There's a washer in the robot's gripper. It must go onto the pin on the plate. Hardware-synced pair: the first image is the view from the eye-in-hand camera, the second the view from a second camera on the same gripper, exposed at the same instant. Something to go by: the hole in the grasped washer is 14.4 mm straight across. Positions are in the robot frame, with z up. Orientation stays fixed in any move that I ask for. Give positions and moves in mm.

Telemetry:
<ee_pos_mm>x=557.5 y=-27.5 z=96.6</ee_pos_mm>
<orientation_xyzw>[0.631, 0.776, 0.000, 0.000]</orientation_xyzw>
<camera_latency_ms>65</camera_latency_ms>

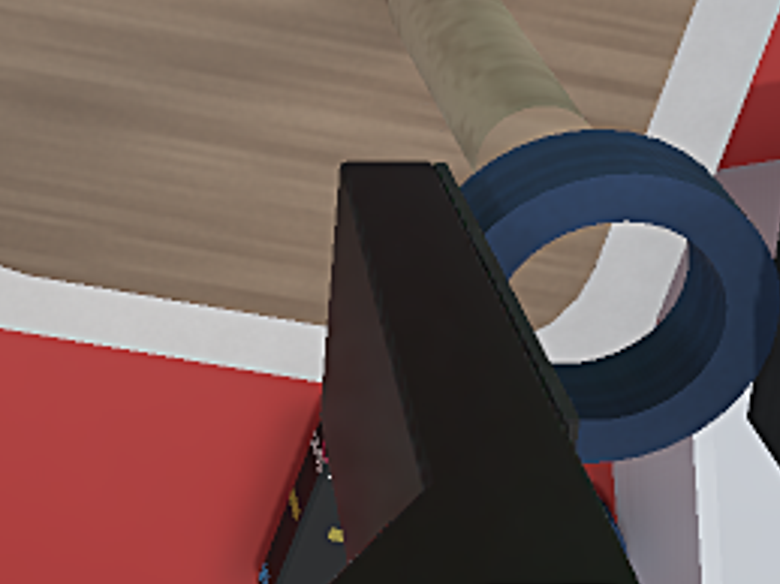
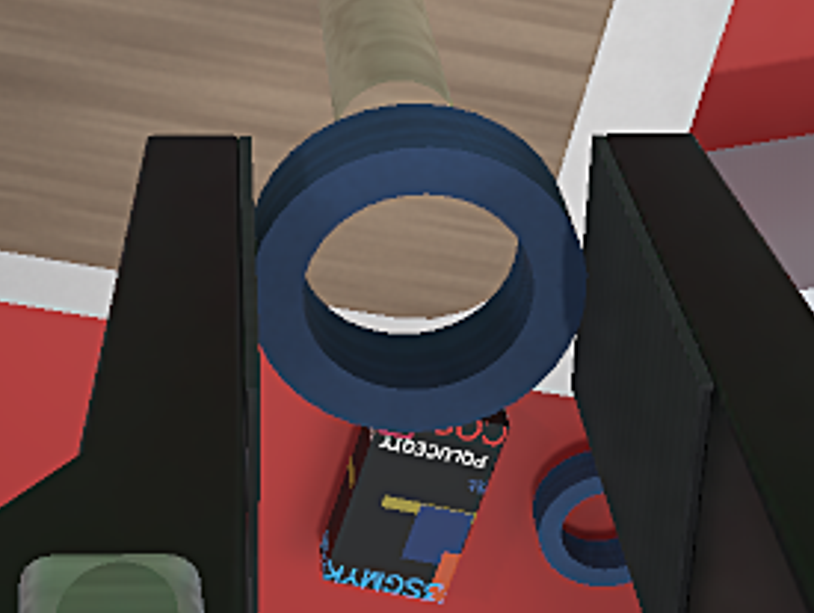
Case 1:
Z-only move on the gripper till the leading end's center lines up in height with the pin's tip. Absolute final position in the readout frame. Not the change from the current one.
x=557.5 y=-27.5 z=88.7
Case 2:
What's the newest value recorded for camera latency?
65 ms
